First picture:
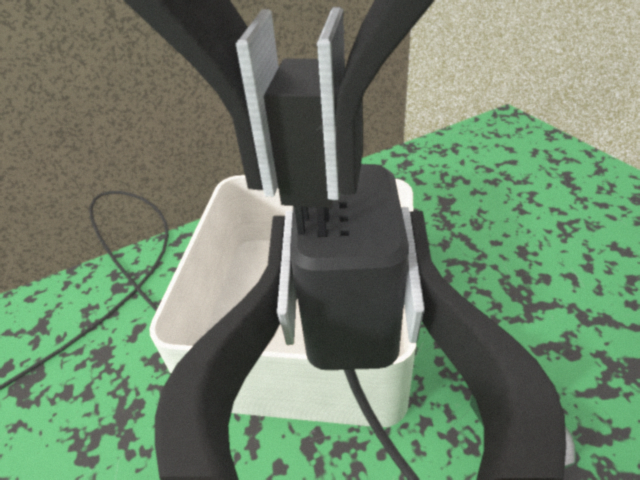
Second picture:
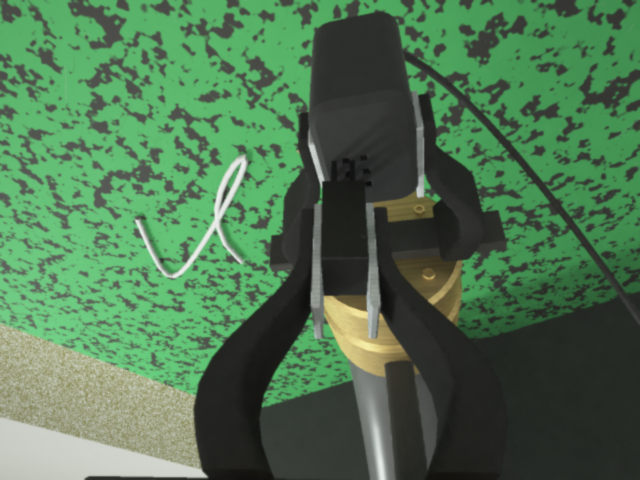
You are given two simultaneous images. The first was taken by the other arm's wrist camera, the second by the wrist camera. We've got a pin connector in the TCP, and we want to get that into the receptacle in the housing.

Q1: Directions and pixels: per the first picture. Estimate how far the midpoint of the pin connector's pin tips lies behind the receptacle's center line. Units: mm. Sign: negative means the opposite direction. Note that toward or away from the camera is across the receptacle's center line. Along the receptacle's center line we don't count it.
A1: 0.2
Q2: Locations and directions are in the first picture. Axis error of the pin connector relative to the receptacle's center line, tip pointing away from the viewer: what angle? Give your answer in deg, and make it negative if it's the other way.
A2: 0
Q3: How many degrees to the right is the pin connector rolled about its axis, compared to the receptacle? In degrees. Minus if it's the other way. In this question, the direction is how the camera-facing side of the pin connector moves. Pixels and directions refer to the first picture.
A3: -9
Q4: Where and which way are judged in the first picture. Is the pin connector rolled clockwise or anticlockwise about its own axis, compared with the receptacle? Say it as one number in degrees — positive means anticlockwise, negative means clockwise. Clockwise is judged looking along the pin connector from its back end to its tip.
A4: -9
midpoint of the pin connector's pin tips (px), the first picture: [315, 219]
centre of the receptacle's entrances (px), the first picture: [333, 218]
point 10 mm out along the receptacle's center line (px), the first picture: [331, 185]
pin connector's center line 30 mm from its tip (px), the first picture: [304, 105]
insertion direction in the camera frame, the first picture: [0.07, 0.72, 0.68]
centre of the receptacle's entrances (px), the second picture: [357, 173]
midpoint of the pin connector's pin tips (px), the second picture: [343, 175]
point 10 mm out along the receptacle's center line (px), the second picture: [358, 197]
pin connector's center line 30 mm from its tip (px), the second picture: [344, 257]
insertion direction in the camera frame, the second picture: [0.03, -0.78, 0.63]
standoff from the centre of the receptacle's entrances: 0.1 mm
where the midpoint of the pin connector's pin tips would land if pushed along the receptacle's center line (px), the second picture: [343, 175]
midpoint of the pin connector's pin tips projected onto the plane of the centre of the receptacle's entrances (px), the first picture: [315, 219]
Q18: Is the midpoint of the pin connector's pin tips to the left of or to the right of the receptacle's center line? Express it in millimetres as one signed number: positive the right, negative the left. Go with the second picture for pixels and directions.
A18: -4.2
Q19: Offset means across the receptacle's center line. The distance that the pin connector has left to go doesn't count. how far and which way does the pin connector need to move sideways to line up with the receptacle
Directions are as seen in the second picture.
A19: 4.2 mm right
